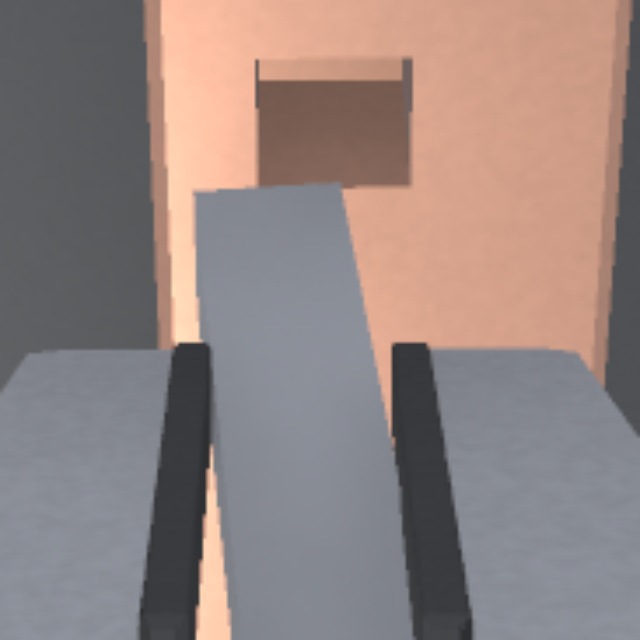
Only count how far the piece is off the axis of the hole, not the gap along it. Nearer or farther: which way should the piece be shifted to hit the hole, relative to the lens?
Nearer
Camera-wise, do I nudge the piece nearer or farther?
nearer
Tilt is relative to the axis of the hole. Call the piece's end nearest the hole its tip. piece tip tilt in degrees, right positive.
-5
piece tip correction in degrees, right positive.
5
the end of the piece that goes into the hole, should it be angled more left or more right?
right
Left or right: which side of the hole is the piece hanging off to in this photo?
left
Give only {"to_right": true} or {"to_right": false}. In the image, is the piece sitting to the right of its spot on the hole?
{"to_right": false}
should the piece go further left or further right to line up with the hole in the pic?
further right
